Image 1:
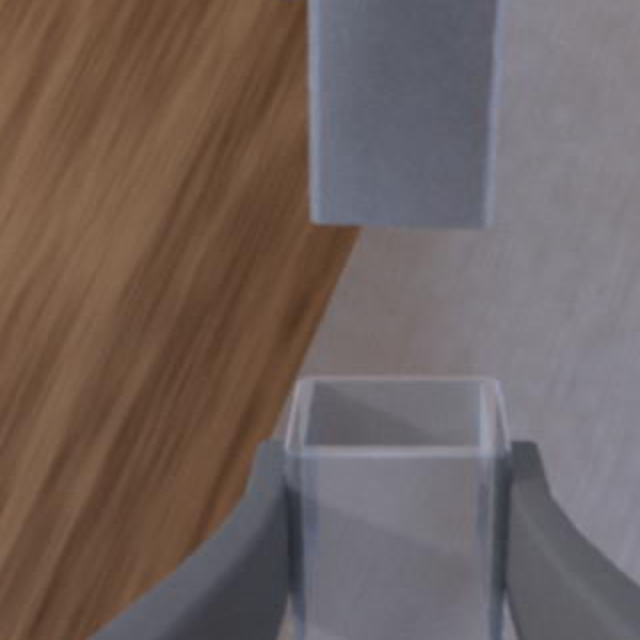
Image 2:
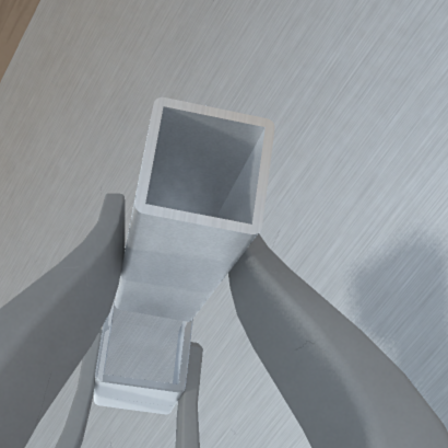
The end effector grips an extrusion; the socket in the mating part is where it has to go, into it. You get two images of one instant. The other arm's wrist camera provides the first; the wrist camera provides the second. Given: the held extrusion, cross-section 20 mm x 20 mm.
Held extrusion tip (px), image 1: [402, 197]
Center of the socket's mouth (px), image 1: [397, 411]
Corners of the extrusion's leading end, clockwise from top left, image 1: [322, 167], [487, 173], [491, 230], [308, 223]
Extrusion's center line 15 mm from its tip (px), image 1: [406, 63]
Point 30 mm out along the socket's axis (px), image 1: [398, 145]
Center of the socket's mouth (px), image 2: [145, 342]
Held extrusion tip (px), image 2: [160, 277]
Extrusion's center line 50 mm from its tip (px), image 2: [185, 215]
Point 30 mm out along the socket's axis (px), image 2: [154, 310]
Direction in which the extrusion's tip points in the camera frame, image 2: [-0.14, 0.30, 0.95]
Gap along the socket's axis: 22.0 mm
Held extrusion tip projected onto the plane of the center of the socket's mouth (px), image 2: [153, 303]
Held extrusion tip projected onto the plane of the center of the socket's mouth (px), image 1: [402, 377]
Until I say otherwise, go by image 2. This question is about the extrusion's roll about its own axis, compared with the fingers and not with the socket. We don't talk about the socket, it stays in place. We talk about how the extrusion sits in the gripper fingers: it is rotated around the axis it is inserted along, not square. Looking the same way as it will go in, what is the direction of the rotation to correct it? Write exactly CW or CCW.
CCW
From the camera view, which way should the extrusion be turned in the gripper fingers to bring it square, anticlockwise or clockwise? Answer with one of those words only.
anticlockwise
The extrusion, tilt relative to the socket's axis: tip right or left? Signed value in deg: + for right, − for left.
-2
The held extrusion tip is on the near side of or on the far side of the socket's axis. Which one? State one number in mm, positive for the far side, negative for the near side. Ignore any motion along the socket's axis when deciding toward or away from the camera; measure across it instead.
11.3
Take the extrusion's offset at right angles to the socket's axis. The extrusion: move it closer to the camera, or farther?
Closer
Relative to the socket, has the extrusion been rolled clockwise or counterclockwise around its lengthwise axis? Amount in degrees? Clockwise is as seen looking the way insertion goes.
Clockwise, 2 deg
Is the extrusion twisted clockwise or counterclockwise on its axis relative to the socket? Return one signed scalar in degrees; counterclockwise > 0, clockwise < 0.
-2
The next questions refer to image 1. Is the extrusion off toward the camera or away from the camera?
away from the camera
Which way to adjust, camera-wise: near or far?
Near.
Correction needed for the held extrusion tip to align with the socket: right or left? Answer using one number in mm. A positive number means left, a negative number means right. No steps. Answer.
0.5
